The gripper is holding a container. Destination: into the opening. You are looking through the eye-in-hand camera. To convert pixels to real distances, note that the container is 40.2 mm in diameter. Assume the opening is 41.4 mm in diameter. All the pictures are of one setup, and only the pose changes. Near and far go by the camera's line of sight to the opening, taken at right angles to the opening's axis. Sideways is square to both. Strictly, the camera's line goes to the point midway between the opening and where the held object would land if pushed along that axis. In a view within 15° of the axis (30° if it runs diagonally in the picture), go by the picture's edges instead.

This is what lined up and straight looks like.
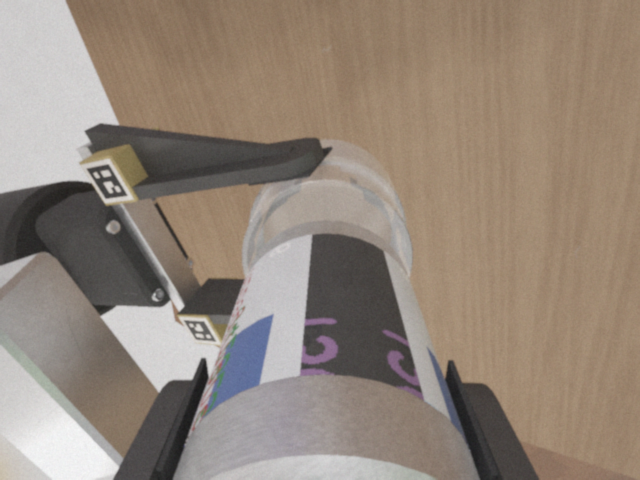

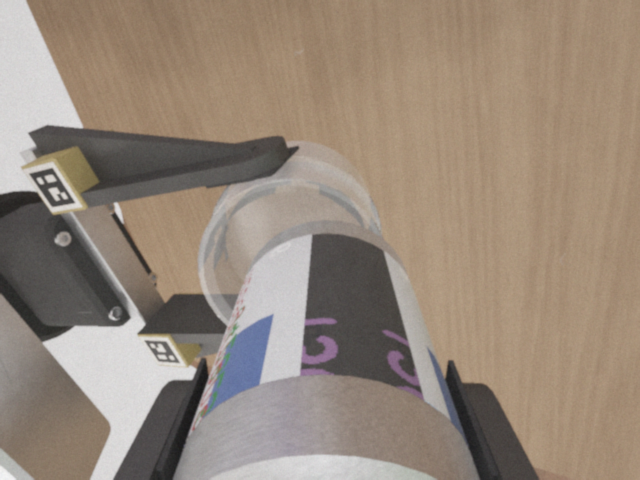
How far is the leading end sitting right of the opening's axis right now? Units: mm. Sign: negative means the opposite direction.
8.4

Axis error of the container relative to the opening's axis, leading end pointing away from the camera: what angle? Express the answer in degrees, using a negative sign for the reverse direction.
-2.2

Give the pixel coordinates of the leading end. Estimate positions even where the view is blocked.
(327, 291)

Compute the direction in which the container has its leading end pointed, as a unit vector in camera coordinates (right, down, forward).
[0.02, -0.41, 0.91]

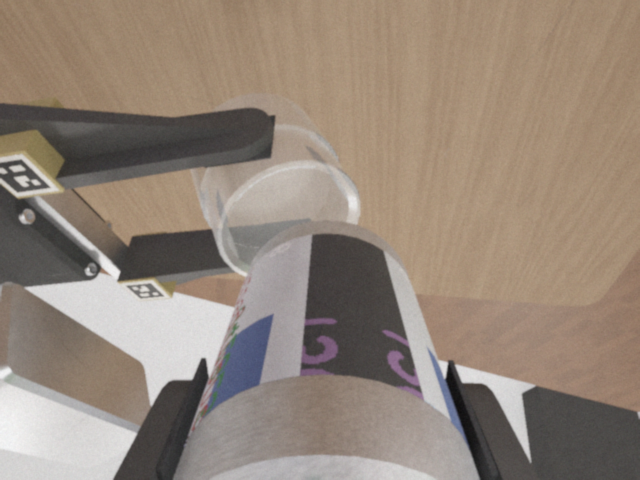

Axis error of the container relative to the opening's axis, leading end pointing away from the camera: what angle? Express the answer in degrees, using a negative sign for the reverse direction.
24.9

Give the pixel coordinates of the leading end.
(327, 291)

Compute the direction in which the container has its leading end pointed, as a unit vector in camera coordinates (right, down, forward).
[0.02, -0.41, 0.91]

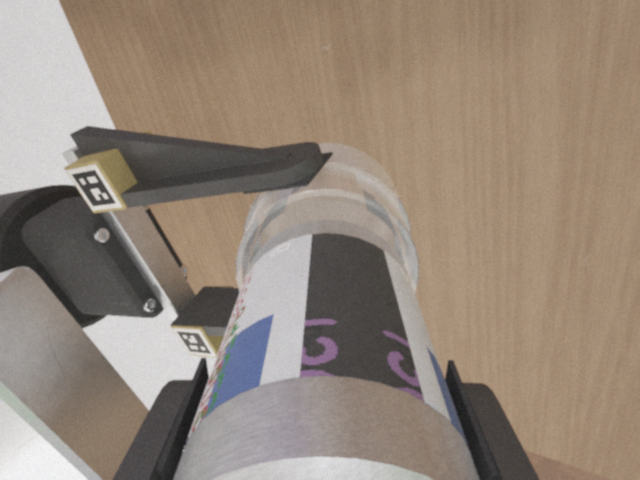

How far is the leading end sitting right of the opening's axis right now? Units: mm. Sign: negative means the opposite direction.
0.0

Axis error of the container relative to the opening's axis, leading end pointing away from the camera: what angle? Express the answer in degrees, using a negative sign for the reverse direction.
0.0

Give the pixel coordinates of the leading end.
(327, 291)

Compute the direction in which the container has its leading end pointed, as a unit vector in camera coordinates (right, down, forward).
[0.02, -0.42, 0.91]

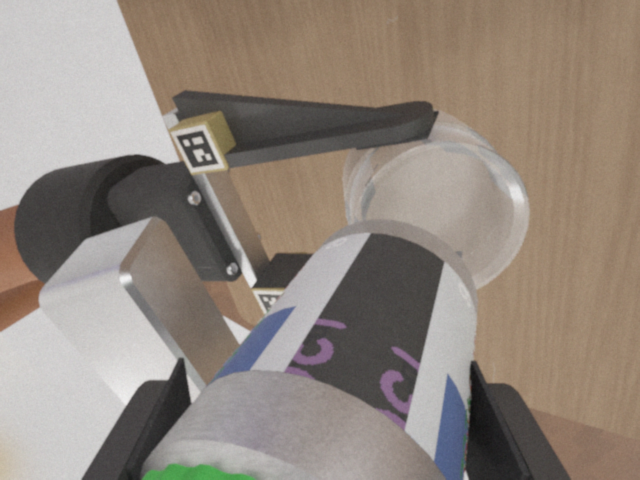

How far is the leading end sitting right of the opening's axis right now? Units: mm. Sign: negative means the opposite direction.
-18.0

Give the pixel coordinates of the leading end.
(389, 292)

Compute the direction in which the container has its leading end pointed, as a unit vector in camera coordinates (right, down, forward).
[0.36, -0.42, 0.83]

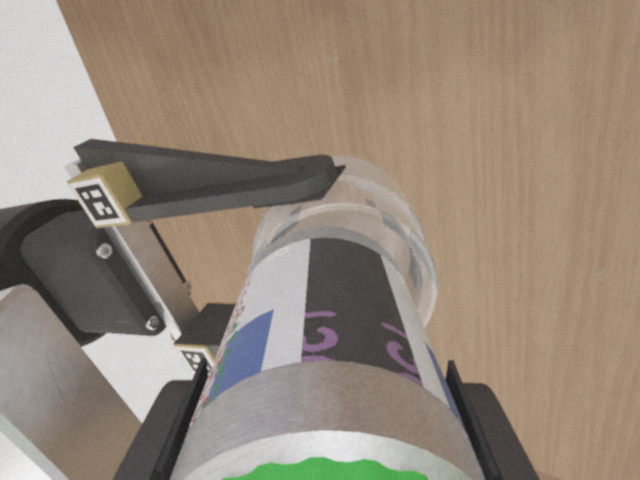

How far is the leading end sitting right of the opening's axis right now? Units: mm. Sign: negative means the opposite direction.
-4.3

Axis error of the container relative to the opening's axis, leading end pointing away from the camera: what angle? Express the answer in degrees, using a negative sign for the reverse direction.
2.0

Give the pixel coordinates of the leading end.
(324, 298)

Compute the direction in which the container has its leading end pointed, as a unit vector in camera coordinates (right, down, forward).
[0.00, -0.36, 0.93]

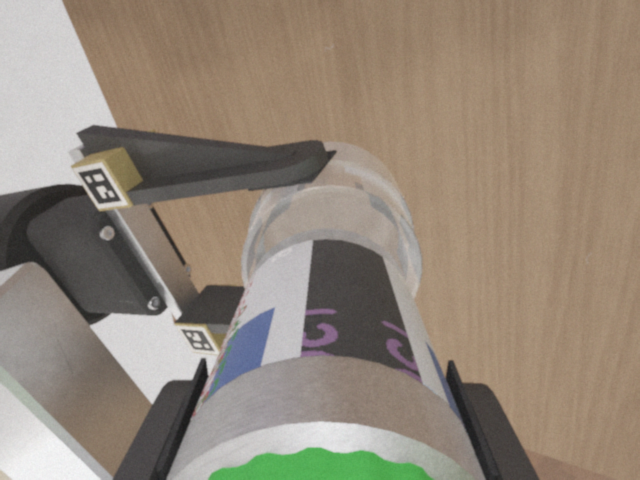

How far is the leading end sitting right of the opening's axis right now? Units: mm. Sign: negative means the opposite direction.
-1.1

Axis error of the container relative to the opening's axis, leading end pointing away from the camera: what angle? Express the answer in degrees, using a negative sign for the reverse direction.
4.7

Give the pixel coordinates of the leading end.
(327, 301)

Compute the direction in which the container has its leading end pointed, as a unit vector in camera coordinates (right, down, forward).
[0.02, -0.34, 0.94]

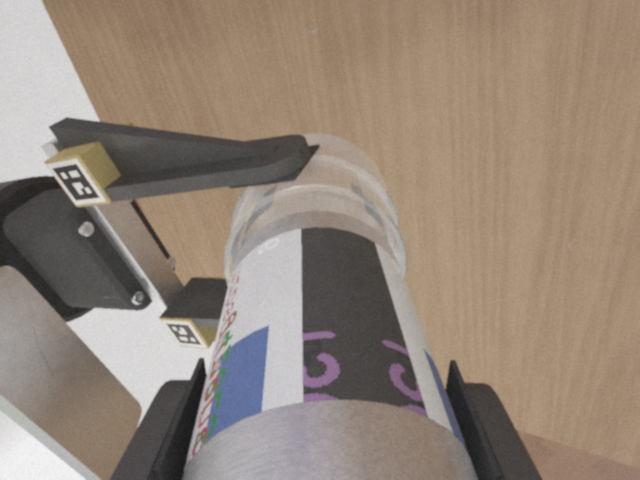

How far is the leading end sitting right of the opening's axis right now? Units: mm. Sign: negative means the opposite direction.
0.1

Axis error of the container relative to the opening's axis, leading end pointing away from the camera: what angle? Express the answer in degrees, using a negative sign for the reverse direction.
-3.1

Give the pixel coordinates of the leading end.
(315, 280)

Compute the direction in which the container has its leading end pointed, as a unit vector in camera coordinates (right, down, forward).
[-0.05, -0.50, 0.86]
